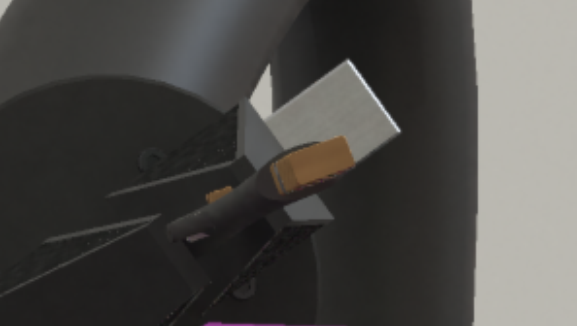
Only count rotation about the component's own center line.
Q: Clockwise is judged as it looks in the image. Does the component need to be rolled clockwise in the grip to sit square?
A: No
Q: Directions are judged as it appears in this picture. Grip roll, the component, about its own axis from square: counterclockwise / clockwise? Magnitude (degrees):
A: Clockwise, 16°
